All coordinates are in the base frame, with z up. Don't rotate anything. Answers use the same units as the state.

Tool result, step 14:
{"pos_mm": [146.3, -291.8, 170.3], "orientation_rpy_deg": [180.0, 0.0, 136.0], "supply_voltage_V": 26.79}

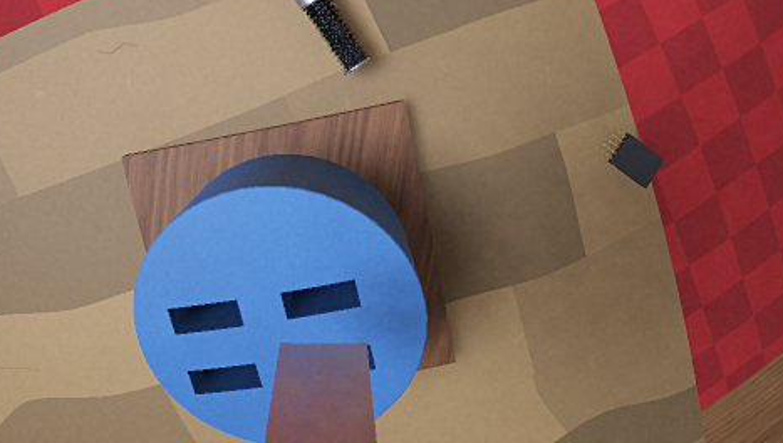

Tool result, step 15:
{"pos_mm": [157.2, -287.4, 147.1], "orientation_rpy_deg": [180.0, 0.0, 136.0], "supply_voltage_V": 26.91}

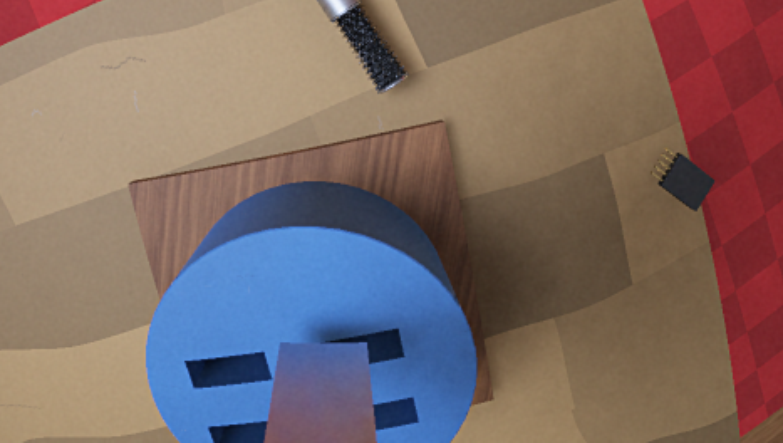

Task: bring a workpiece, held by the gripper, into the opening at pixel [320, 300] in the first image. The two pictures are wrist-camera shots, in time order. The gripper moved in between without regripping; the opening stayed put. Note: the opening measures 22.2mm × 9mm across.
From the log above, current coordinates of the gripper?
[157.2, -287.4, 147.1]
